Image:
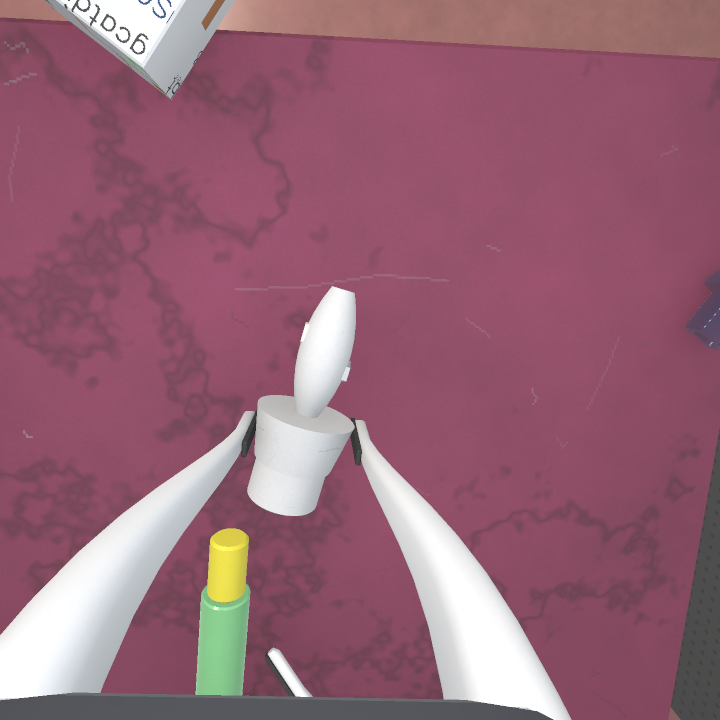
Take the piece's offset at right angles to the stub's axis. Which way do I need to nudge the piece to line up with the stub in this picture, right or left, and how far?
Left, 16 mm

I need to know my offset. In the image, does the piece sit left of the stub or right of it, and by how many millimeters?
Right of it, 16 mm

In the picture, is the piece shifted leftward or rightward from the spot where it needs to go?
It's shifted rightward.

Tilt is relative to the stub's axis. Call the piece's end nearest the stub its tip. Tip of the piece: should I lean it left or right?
Right.

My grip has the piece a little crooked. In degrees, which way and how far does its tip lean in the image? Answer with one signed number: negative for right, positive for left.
11°

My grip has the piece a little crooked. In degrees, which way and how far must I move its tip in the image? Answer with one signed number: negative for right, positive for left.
-11°

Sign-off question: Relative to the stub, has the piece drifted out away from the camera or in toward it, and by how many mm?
Out away from the camera, 2 mm

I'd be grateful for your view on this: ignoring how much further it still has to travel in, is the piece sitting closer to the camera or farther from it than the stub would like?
farther

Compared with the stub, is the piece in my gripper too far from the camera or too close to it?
It's too far from the camera.
